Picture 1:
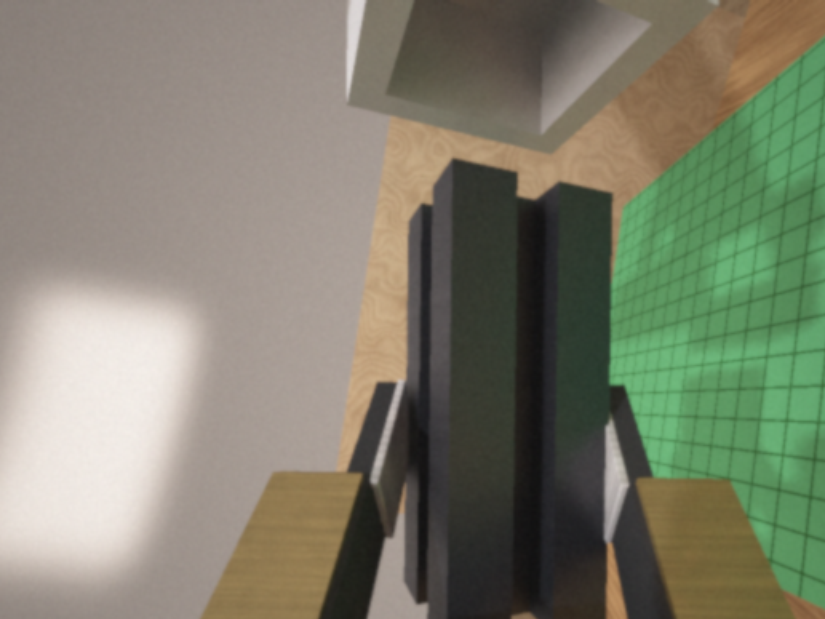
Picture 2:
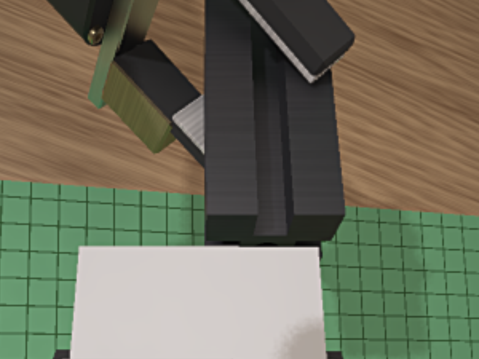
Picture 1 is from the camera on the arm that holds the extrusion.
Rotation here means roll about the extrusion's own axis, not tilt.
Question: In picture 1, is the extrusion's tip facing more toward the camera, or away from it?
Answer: Away
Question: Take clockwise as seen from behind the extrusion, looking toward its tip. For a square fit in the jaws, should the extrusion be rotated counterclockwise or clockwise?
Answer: Counterclockwise
